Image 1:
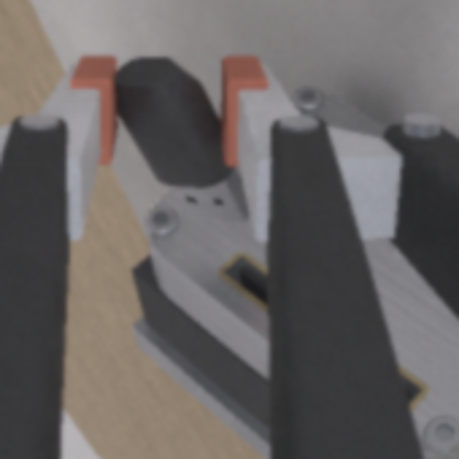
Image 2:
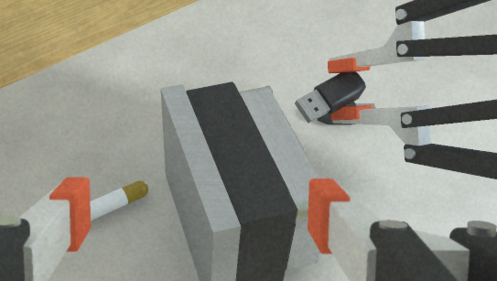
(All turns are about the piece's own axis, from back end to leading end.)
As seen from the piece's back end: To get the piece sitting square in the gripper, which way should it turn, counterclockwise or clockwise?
Counterclockwise

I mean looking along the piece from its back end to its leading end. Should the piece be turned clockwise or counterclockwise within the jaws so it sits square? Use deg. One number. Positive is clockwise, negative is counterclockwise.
-24
